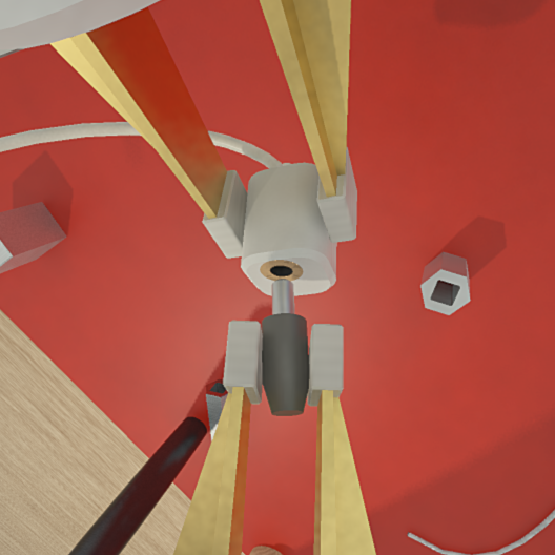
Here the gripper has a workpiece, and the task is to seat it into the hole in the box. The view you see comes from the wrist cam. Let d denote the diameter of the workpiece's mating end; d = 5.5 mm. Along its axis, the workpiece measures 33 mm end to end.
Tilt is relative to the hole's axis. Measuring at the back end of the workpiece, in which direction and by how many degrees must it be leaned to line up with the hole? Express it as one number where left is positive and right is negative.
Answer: +5°

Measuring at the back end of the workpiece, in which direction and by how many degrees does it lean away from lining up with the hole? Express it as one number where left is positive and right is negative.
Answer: -5°

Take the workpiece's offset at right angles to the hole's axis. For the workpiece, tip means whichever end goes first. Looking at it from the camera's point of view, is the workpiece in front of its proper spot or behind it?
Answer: front

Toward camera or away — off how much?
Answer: 1.9 mm toward the camera.
